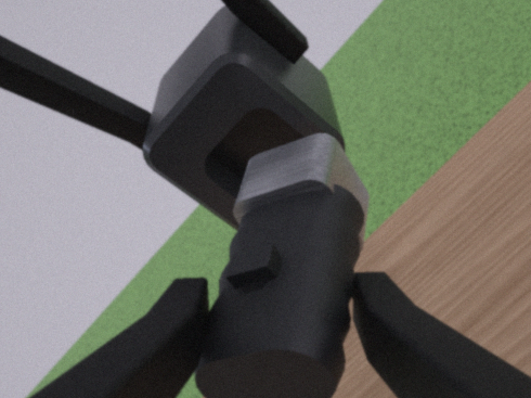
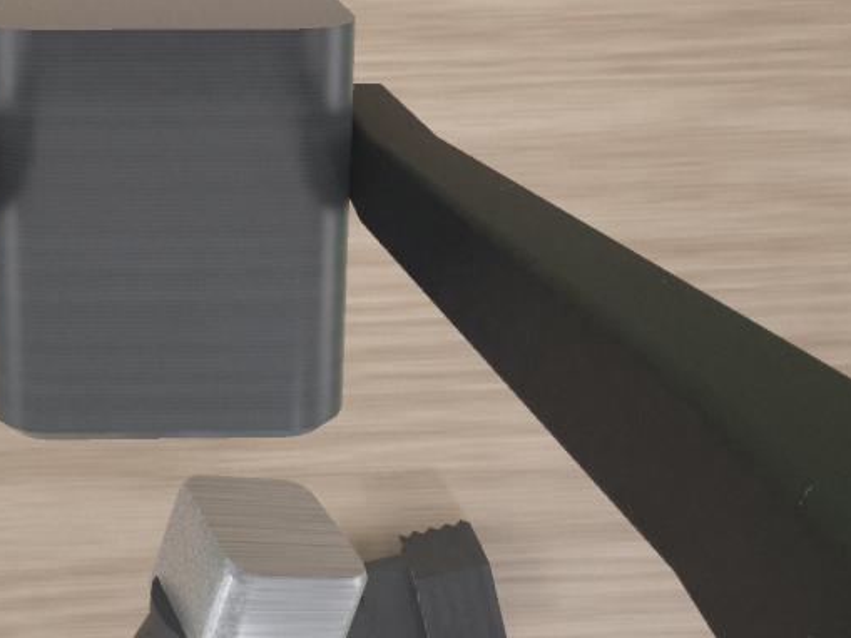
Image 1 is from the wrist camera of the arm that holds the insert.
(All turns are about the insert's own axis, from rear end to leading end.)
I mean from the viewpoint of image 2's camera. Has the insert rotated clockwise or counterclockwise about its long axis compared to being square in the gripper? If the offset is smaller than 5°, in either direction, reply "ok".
Clockwise
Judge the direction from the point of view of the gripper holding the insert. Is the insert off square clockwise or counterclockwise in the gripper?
Counterclockwise
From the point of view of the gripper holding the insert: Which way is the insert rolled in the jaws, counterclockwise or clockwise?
Counterclockwise
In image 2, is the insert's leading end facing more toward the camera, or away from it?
Toward
